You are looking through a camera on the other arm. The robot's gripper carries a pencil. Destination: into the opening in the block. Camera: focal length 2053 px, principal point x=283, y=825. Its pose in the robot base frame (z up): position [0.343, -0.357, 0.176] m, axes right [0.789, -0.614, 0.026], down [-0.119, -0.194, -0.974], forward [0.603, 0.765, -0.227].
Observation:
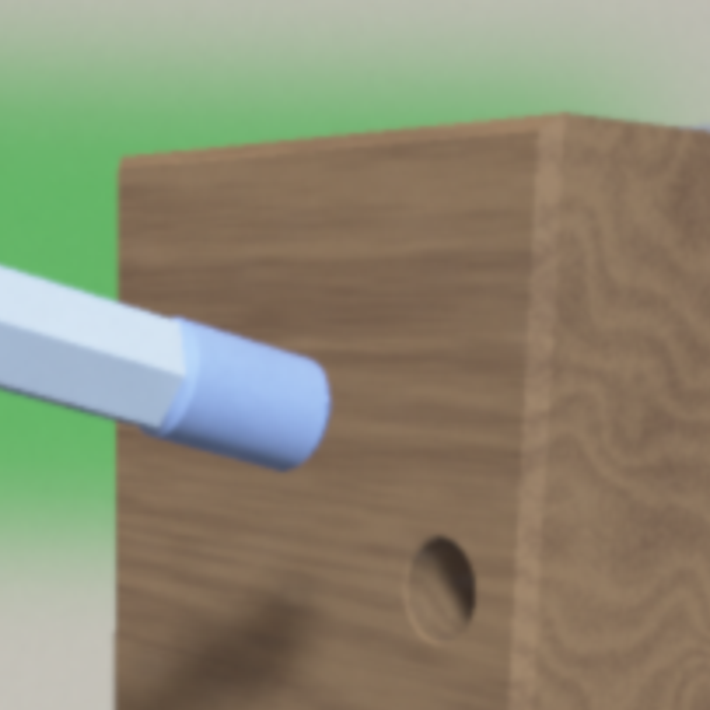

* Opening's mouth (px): x=439, y=590
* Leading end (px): x=302, y=418
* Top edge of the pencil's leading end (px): x=308, y=375
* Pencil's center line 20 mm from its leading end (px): x=86, y=355
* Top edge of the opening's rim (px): x=437, y=539
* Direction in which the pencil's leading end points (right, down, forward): [0.79, 0.11, 0.61]
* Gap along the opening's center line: 24.0 mm
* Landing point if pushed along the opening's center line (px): x=522, y=418
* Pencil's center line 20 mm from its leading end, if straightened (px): x=86, y=418

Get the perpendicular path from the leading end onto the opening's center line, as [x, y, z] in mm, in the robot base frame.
[0.0, 9.5, -15.8]

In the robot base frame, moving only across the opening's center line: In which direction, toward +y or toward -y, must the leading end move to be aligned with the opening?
+y

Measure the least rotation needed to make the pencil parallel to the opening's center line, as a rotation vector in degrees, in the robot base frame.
[0, -13, 2]

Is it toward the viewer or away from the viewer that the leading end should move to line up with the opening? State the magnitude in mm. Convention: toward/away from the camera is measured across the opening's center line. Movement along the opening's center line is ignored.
Away, 11.1 mm

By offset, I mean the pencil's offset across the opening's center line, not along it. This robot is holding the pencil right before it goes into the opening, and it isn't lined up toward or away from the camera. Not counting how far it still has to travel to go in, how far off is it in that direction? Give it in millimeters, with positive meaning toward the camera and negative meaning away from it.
+11.1 mm

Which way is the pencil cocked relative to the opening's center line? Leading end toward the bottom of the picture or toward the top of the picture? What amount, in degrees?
Down, 13°

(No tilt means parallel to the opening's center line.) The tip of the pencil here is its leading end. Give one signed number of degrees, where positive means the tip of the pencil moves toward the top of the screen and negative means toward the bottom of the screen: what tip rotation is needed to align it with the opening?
13

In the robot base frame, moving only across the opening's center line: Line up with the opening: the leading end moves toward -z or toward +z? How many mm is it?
-z, 15.8 mm
